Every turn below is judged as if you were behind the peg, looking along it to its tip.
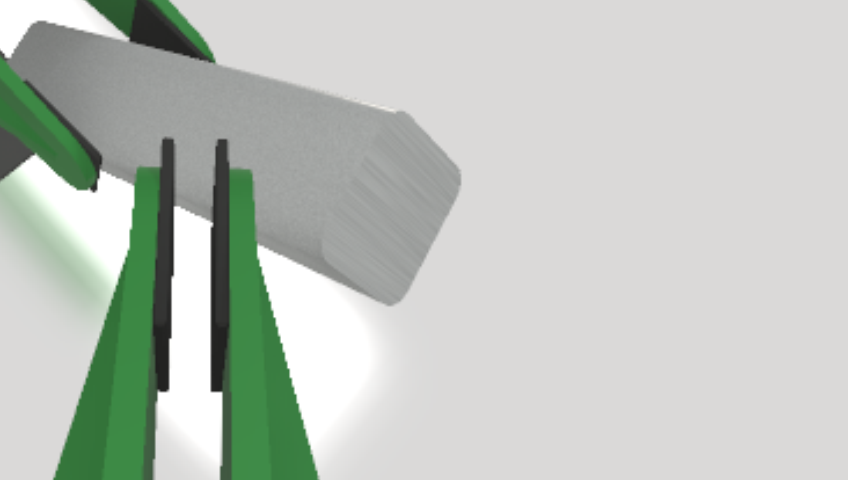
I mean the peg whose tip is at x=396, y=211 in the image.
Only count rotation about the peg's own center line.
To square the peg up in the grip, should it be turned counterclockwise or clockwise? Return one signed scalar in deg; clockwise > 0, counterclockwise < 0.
-22
